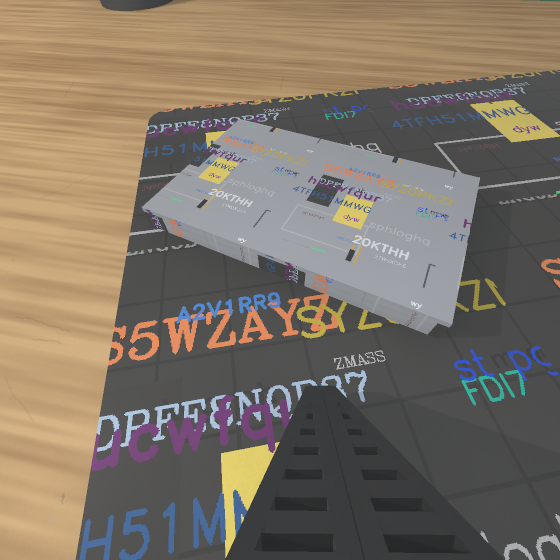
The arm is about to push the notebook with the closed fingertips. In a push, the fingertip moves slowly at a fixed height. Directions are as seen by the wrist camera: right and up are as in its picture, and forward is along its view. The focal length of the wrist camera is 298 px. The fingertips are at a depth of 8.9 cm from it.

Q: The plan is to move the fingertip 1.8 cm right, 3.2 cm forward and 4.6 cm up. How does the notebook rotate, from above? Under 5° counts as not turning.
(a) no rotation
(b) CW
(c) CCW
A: c

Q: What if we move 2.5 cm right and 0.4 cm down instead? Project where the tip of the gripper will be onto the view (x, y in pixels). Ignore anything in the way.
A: [404, 406]
